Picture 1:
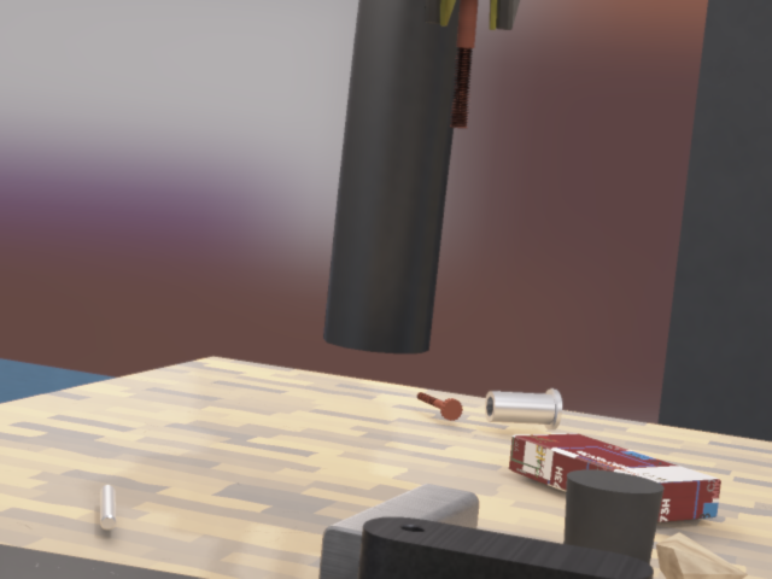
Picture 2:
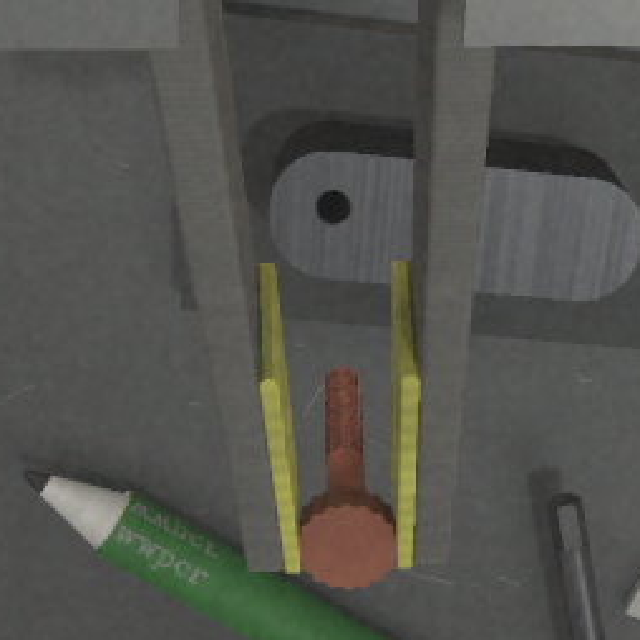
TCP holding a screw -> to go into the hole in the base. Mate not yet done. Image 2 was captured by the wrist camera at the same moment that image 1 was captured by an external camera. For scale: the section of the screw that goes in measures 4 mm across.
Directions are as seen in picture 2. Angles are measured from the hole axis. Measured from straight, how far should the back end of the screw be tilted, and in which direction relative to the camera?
6.1°, toward the camera
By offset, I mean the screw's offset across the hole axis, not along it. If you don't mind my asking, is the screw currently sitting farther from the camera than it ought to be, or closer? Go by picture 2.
closer
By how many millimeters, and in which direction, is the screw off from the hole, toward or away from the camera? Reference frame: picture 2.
5.2 mm toward the camera
